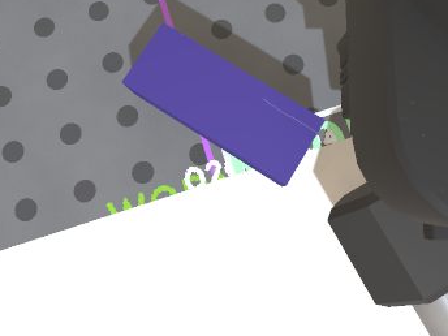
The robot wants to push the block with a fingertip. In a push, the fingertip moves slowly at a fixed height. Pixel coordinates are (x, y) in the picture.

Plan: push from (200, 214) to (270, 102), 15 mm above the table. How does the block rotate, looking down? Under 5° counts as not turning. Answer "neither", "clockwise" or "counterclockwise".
counterclockwise

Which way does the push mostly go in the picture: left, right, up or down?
up
